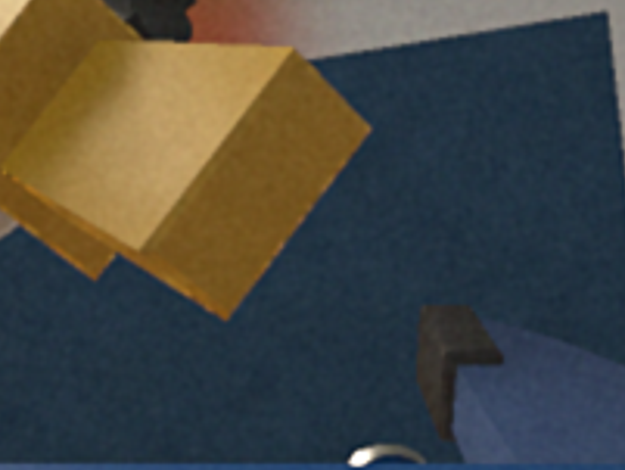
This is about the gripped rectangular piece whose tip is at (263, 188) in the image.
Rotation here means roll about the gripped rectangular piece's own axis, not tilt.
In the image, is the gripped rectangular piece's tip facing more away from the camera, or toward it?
Toward

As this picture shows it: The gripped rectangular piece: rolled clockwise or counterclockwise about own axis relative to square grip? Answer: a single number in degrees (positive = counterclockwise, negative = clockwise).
+12
